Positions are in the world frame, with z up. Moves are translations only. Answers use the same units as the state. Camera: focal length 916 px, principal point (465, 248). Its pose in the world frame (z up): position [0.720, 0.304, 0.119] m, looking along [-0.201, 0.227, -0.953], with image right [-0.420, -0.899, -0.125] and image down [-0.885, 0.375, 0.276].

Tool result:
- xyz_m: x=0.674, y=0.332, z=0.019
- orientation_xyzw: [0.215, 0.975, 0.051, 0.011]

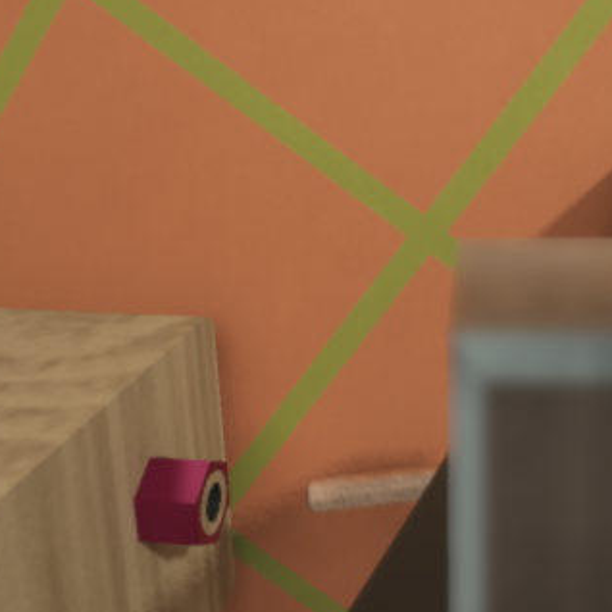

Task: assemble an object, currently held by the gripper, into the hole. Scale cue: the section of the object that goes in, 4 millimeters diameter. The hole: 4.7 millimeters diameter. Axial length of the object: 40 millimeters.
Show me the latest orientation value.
[0.215, 0.975, 0.051, 0.011]

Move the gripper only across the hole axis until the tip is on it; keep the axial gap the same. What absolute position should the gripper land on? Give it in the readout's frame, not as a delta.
x=0.673, y=0.332, z=0.020
